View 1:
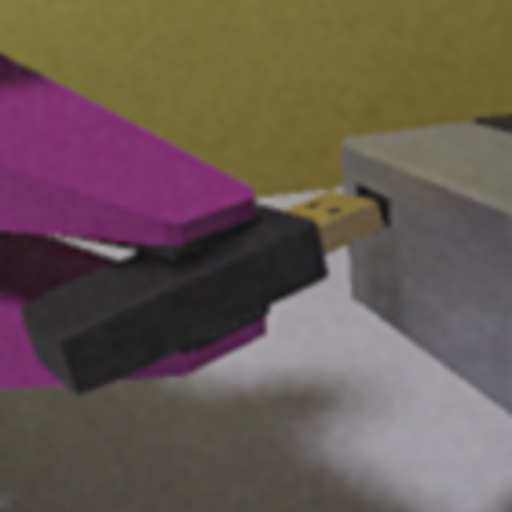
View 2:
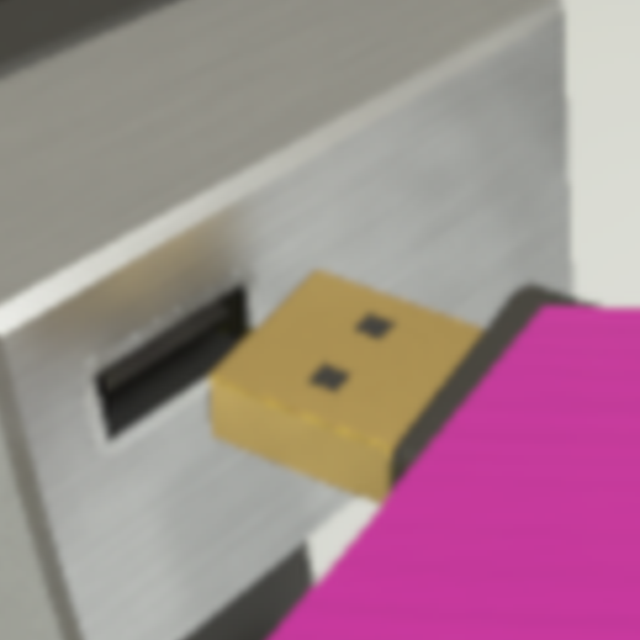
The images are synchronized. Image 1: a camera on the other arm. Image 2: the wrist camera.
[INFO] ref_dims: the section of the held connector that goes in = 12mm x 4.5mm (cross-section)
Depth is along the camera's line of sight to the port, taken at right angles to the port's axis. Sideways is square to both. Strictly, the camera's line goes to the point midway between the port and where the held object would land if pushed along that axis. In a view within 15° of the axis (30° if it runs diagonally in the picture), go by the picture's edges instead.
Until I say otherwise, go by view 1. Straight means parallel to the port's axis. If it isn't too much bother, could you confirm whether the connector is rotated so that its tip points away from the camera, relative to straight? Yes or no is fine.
Yes
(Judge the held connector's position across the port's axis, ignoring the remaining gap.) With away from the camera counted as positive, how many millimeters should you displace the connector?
3 mm
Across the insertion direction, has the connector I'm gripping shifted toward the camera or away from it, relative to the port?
It has shifted toward the camera.
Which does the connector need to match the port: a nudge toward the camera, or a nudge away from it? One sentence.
It needs a nudge away from the camera.
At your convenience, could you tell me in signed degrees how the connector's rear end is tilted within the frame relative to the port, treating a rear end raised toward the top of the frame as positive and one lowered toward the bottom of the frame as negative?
-12°
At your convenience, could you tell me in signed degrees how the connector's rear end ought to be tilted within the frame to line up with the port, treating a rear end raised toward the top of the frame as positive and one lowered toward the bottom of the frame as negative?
+12°
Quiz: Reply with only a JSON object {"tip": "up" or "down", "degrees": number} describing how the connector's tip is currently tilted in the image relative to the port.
{"tip": "up", "degrees": 12}
